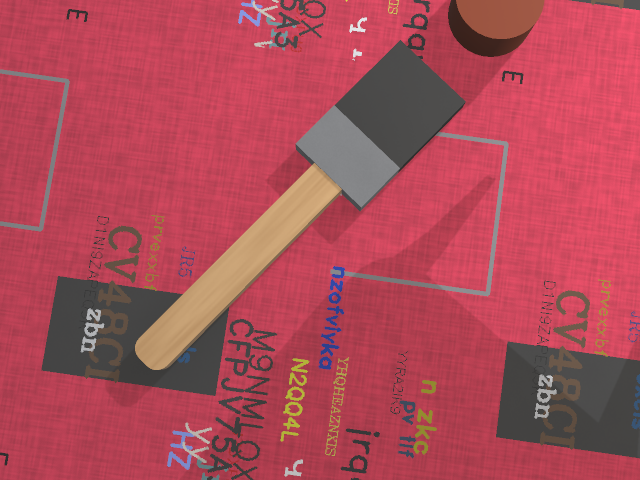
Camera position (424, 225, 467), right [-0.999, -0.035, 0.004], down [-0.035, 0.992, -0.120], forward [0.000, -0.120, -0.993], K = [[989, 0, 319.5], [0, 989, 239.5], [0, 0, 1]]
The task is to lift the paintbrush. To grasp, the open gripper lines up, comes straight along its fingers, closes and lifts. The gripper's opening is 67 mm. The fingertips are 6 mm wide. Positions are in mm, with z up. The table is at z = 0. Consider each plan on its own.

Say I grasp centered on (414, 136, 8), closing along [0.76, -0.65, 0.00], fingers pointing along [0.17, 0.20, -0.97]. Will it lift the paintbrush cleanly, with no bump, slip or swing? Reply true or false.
true

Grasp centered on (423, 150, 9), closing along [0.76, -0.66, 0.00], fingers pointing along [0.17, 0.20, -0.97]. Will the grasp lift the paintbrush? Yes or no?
Yes

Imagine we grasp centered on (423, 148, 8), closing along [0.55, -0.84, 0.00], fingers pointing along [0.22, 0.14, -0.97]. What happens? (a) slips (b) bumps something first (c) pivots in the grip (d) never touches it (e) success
e

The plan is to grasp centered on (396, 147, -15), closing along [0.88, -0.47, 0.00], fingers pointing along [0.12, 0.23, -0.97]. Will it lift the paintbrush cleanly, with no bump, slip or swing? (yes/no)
no

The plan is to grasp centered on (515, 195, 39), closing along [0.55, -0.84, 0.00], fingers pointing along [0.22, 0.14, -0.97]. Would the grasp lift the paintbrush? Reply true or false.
false

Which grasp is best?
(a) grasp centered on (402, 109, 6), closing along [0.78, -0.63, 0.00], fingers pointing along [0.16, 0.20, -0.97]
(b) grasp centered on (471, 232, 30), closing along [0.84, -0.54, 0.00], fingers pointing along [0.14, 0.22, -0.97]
(a)

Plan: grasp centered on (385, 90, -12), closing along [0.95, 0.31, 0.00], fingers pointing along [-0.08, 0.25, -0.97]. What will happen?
A finger hits the plastic cylinder on the way in.
